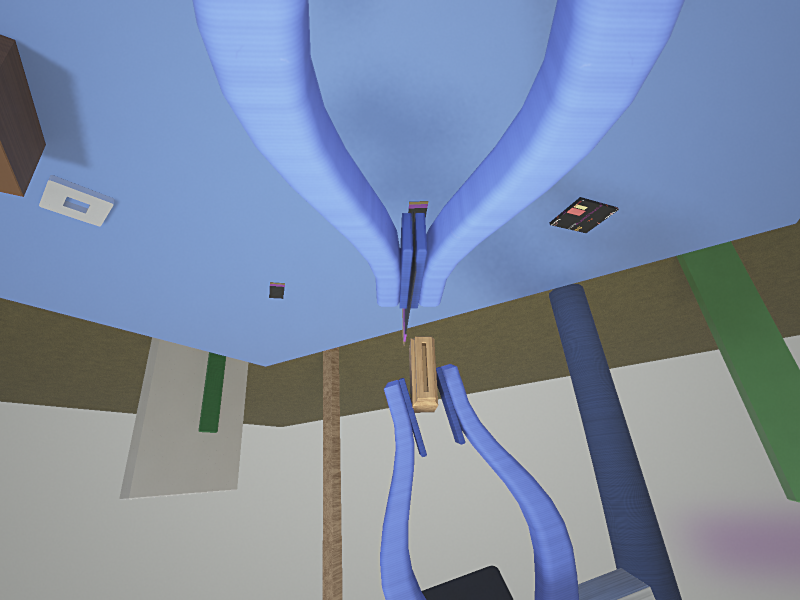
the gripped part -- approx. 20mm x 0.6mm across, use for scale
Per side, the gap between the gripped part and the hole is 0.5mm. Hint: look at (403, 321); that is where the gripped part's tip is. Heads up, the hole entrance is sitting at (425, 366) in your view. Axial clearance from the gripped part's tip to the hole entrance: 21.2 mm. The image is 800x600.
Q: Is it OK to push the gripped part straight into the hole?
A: No. Tilt the gripped part's rear end 3° closer to the camera, pivoting on its tip. Move the gripped part 11.9 mm right and 9.1 mm closer to the camera. Then push it straight in.
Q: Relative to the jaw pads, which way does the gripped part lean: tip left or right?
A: Left
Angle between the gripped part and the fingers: 3°
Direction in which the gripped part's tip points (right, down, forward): [-0.05, 0.48, 0.87]
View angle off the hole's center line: 18°
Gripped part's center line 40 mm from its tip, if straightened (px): (408, 265)
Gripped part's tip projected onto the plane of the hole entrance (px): (401, 341)
